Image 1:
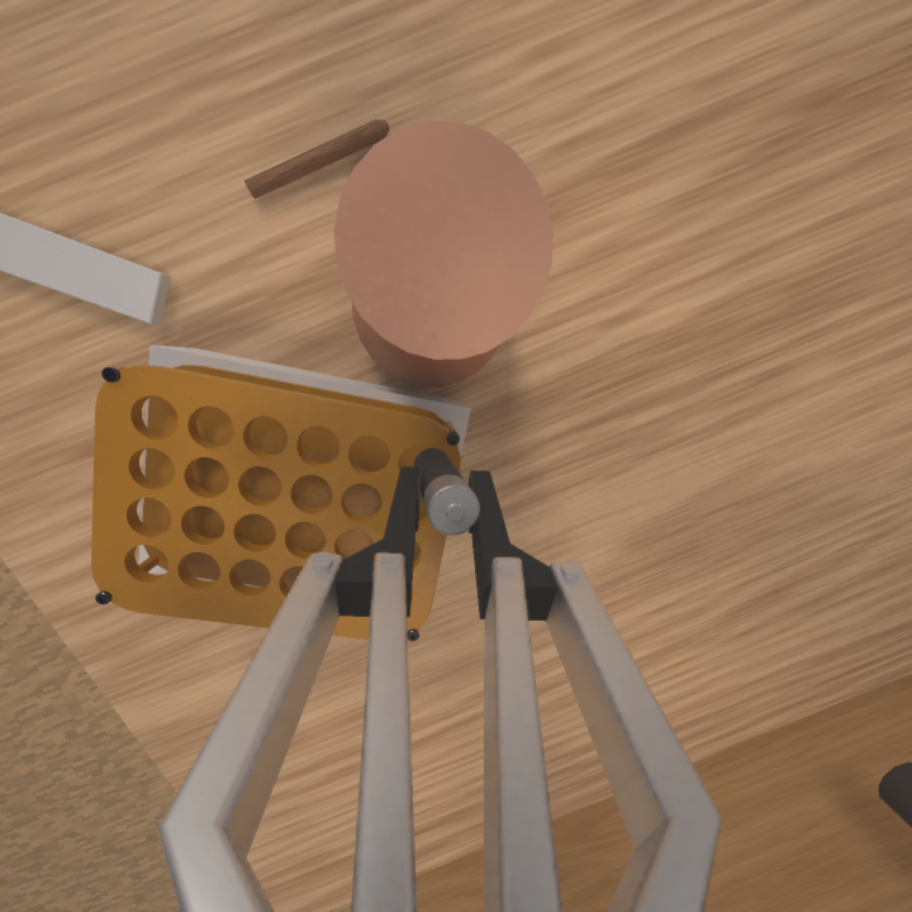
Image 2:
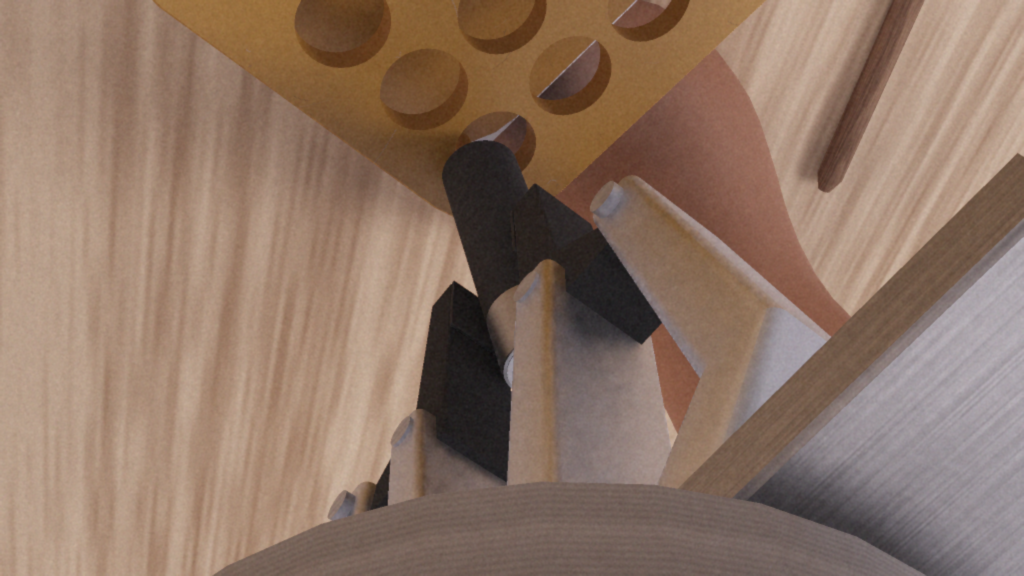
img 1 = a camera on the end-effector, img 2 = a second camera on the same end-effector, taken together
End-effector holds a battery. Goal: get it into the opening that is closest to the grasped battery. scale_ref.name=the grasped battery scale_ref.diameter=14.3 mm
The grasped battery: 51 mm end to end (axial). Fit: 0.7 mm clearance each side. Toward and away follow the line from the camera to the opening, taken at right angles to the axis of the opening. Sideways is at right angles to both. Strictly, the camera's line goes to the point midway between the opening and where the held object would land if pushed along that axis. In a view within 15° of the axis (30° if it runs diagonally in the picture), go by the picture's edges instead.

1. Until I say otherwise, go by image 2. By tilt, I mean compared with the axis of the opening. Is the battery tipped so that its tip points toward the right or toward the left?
Its tip points toward the right.

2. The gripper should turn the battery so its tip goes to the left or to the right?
So the tip goes to the left.

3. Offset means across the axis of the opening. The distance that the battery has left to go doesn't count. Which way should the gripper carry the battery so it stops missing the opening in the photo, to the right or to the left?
It should carry it to the right.

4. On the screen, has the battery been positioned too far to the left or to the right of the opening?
It has been positioned too far to the left.

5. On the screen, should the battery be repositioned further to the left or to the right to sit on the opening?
It should be repositioned further to the right.

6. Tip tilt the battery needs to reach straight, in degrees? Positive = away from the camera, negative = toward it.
+2.2°

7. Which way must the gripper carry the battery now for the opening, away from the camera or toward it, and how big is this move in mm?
Toward the camera, 2.1 mm.
